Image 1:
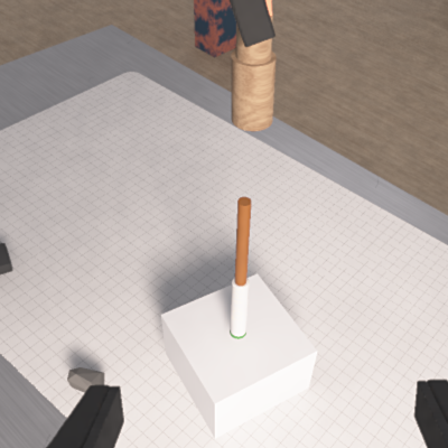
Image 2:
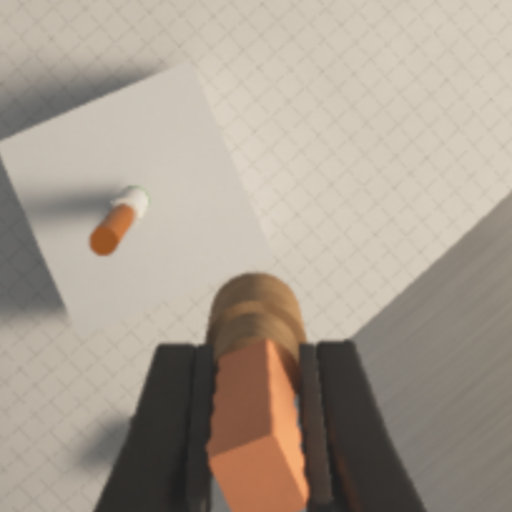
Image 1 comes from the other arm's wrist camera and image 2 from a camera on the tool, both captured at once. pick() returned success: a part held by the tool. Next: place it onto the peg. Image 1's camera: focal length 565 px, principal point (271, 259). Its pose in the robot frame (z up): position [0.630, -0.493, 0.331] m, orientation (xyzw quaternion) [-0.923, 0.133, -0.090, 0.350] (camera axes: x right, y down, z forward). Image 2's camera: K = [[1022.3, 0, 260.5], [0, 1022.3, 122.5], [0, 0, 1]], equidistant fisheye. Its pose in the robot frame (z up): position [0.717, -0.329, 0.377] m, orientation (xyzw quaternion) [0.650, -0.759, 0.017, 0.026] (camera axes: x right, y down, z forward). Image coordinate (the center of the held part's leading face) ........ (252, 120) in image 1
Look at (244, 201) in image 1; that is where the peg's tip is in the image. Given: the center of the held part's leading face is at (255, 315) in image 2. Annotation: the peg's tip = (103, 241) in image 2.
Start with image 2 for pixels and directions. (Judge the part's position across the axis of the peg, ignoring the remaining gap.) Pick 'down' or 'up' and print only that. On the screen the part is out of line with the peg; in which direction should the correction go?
up
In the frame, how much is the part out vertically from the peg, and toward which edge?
3.8 mm, toward the bottom edge
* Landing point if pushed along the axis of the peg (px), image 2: (238, 258)
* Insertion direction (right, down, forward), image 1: [-0.07, 0.67, 0.74]
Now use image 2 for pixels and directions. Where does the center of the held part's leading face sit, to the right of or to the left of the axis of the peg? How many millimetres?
Right, 30.1 mm
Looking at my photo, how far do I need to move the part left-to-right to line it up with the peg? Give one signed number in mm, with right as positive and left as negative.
-30.1 mm
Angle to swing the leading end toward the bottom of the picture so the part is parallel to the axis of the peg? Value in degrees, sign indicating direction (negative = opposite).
1.1
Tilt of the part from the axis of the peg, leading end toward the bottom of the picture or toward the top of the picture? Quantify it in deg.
Up, 1.1°
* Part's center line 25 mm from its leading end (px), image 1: (253, 51)
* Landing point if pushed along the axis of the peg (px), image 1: (245, 248)
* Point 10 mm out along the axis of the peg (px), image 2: (99, 247)
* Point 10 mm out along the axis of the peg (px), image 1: (245, 184)
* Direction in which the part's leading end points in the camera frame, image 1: [-0.05, 0.71, 0.71]
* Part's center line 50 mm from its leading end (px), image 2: (256, 411)
